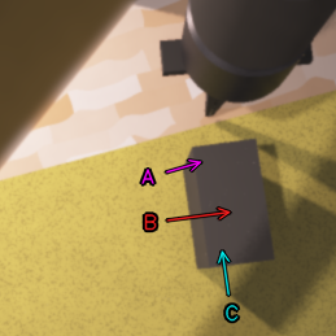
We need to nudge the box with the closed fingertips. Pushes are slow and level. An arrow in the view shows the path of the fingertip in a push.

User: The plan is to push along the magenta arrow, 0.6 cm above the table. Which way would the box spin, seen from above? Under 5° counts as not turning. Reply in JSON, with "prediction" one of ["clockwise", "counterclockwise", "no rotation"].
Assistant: {"prediction": "clockwise"}
